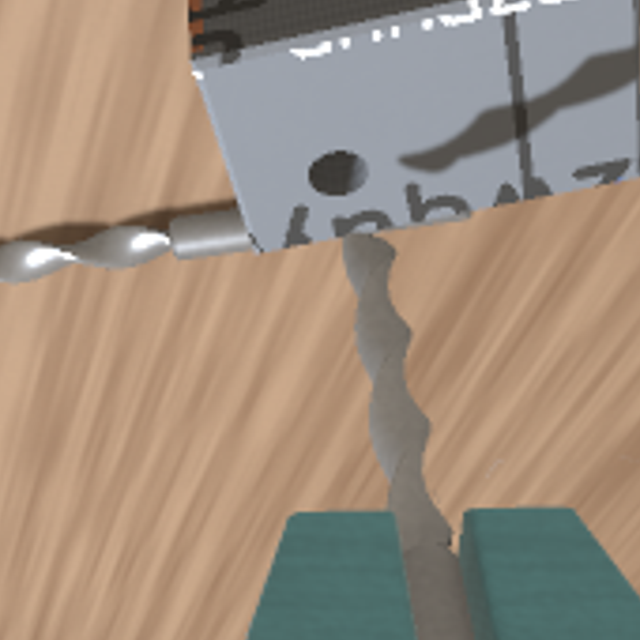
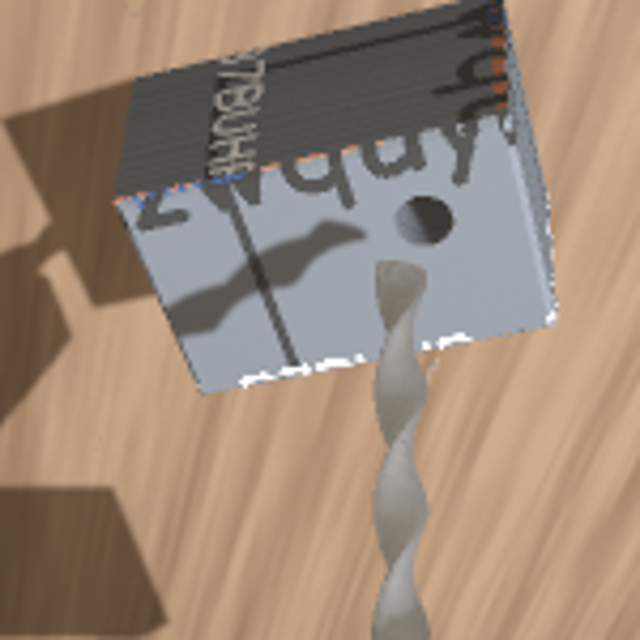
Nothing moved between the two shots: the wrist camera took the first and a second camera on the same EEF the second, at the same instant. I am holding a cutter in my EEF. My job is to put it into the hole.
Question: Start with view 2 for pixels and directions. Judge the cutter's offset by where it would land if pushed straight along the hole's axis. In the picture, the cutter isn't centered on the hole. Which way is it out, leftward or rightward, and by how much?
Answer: Leftward, 1.8 mm

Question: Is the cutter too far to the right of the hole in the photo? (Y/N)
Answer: N

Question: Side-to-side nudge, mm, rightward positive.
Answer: 1.8 mm

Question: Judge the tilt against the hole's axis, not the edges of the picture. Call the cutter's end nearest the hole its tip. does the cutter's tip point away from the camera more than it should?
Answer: no

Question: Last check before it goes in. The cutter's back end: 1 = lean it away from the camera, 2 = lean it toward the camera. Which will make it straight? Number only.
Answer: 2

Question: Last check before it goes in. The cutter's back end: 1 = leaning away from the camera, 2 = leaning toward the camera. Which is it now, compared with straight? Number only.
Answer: 1

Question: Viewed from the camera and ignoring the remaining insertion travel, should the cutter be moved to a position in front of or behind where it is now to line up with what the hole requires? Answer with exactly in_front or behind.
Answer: behind

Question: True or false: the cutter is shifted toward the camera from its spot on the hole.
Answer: True

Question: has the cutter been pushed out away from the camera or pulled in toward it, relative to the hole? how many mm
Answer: pulled in toward the camera, 0.7 mm
